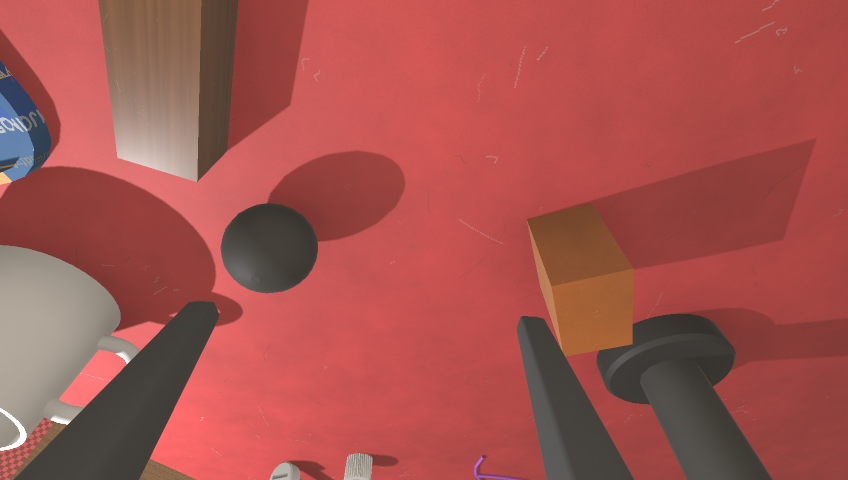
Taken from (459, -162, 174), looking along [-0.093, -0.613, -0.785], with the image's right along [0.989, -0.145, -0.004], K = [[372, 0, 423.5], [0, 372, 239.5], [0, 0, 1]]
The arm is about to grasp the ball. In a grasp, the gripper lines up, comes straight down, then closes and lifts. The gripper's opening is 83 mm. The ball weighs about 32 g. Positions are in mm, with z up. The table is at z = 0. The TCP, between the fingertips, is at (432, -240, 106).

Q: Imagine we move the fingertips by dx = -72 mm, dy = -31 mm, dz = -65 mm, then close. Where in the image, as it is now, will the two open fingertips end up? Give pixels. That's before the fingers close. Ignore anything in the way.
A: (167, 261) and (341, 269)

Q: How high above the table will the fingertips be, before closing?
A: 41 mm

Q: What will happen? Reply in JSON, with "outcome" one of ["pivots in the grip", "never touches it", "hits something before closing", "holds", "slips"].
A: {"outcome": "slips"}
